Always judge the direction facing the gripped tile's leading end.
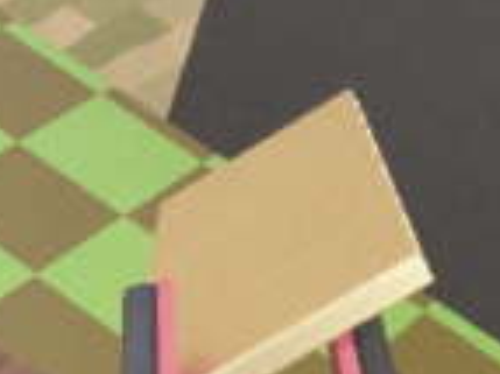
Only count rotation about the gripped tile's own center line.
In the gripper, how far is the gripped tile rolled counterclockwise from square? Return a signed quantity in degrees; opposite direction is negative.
-31
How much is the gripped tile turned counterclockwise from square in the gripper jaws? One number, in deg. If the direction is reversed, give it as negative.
-31
